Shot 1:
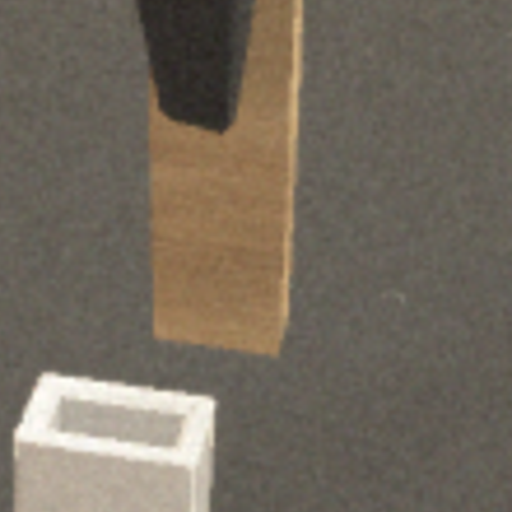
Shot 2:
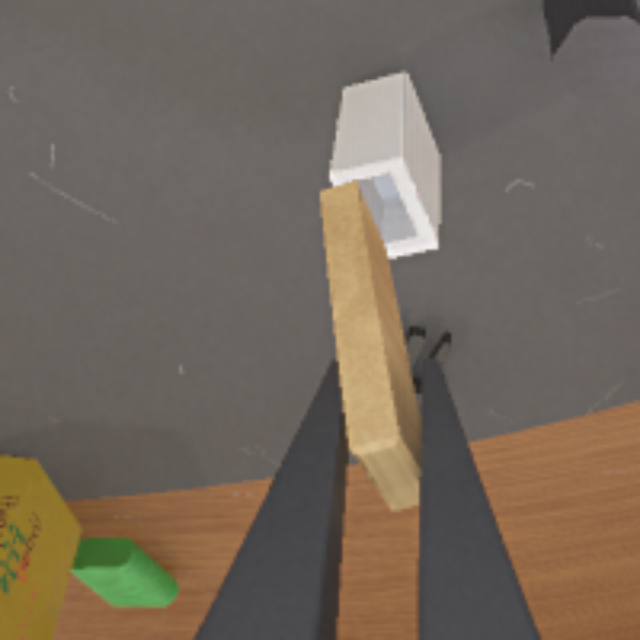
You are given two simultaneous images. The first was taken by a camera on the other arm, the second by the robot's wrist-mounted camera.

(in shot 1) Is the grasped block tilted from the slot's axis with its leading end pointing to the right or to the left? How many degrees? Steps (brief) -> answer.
Leading end at [220, 333]
30 mm back along its center line: [223, 146]
If it were straight, that would be at [231, 121]
The difference has a component of 8.3 px to the left
At about 8.69 px/mm, that's 8.3 / 8.69 = 1.0 mm
Its rear end leans asin(1.0 / 30) = 2° that way, so its leading end points to the right
Answer: 2 degrees right

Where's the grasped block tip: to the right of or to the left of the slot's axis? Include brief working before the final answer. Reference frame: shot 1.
Leading end at [220, 333], slot at [116, 417]
Gap along the axis ≈ 15.1 mm
Pushed straight in, it lands at [215, 429]
Its miss has a component of 99.1 px to the right
Scale that way ≈ 7.65 px/mm
Offset = 99.1 / 7.65 = 13.0 mm
Answer: right

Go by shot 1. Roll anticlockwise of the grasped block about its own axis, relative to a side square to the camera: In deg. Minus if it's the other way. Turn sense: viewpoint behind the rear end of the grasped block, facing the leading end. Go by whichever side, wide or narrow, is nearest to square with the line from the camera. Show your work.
Across its leading end, its midline runs from [166, 325] to [275, 341]
Square to the camera, that would run from [164, 332] to [276, 334]
So it's rolled about 10° clockwise
Answer: -10

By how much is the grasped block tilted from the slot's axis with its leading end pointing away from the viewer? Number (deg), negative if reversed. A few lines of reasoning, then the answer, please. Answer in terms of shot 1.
Leading end at [220, 333]
30 mm back along its center line: [223, 146]
If it were straight, that would be at [231, 121]
The difference has a component of 21.5 px toward the viewer
At about 4.13 px/mm, that's 21.5 / 4.13 = 5.2 mm
Its rear end leans asin(5.2 / 30) = 10° that way, so its leading end points away from the viewer
Answer: 10

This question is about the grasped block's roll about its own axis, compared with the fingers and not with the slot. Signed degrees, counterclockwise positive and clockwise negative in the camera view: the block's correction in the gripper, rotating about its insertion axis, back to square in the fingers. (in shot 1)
-16°

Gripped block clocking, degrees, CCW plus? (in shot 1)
+16°
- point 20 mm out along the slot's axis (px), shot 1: [118, 289]
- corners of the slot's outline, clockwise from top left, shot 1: [60, 390], [186, 408], [174, 445], [45, 425]
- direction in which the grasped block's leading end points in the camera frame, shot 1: [0.05, 0.72, 0.69]
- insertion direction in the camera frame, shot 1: [0.01, 0.83, 0.56]
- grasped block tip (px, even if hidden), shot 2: [353, 216]
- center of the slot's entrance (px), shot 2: [385, 213]
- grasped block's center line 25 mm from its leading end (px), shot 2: [368, 316]
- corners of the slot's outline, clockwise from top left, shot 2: [350, 184], [390, 175], [418, 240], [380, 248]
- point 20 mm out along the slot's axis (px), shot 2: [380, 286]
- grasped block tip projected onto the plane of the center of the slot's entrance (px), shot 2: [359, 163]

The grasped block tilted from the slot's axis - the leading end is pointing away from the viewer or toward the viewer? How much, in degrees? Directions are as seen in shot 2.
4 degrees away

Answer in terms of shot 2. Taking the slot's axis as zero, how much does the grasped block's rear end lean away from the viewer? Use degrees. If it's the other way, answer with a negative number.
-4
